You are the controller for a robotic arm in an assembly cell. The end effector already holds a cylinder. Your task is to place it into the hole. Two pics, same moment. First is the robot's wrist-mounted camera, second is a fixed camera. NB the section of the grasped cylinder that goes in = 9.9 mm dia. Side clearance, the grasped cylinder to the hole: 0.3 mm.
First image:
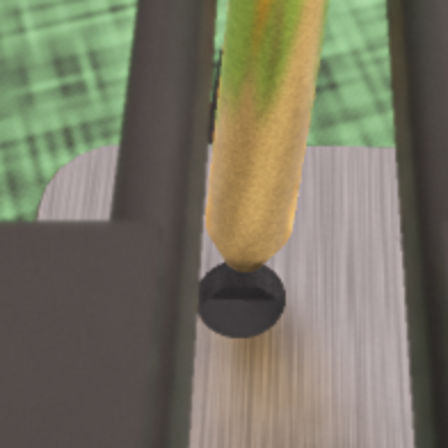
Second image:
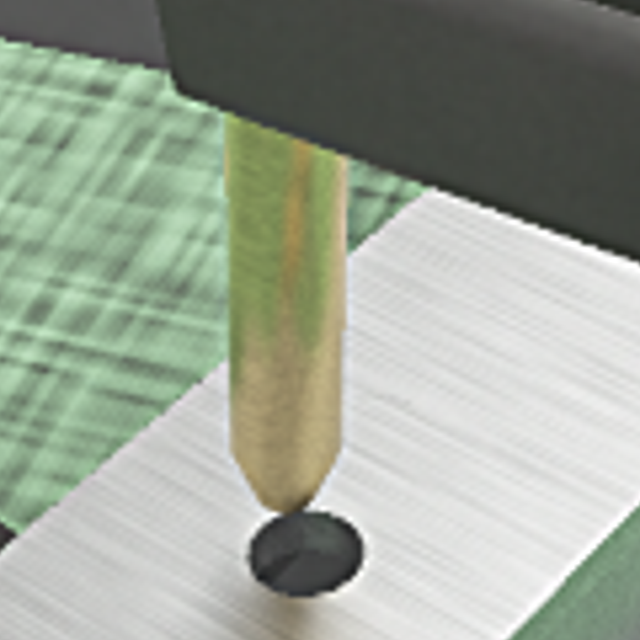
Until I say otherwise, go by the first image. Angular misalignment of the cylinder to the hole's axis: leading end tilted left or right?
Left
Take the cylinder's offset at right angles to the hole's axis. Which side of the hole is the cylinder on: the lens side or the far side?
the far side
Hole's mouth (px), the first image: [240, 298]
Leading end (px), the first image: [244, 252]
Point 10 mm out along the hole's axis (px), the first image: [238, 247]
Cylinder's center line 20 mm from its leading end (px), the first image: [259, 142]
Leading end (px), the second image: [285, 493]
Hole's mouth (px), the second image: [305, 552]
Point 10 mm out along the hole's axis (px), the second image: [299, 473]
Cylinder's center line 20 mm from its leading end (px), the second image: [286, 313]
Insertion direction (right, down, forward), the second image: [0.05, 0.74, 0.67]
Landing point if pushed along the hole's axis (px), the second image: [289, 538]
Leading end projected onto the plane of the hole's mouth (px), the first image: [245, 280]
